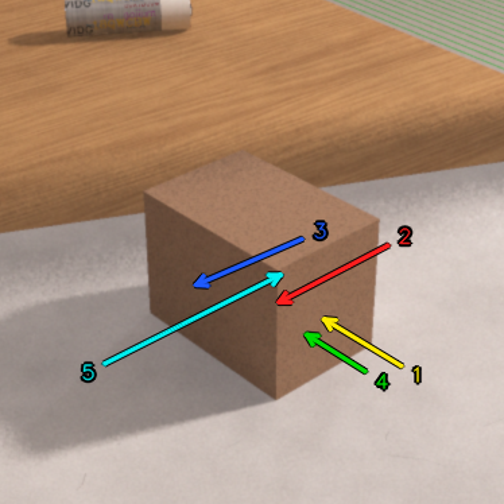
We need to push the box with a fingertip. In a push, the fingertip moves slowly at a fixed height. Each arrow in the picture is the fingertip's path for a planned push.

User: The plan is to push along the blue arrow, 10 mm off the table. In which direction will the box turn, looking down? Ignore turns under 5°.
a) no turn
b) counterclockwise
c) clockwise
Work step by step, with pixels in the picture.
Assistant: The push goes from [302, 239] to [196, 285].
In the picture, it goes mostly left.
The center of mass is at [258, 268]. Projected to the push's height, it's at [258, 306].
The push's line passes above the center of mass.
Pushing left, above the center of mass, turns it counterclockwise.
Answer: b
